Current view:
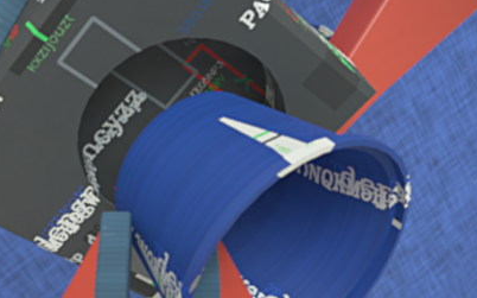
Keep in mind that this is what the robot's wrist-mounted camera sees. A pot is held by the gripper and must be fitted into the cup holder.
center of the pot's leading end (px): (191, 172)
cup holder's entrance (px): (184, 138)
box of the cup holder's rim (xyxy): [77, 37, 285, 223]
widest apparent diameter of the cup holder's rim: 214 px
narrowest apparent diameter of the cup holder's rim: 179 px
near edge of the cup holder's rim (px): (147, 47)
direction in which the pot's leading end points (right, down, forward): [-0.56, -0.55, 0.62]
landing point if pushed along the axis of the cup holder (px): (183, 153)
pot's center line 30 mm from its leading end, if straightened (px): (233, 276)
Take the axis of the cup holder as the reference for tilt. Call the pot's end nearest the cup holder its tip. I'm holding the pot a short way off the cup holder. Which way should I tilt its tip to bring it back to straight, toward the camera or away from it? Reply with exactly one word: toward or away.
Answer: away
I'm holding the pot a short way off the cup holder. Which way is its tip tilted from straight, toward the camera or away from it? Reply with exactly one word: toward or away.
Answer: toward
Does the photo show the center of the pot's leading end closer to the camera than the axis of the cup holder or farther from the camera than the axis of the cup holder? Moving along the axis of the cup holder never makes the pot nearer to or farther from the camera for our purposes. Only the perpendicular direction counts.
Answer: farther
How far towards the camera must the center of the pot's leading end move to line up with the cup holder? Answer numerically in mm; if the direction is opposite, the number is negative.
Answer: 3.2
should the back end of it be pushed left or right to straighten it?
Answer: left
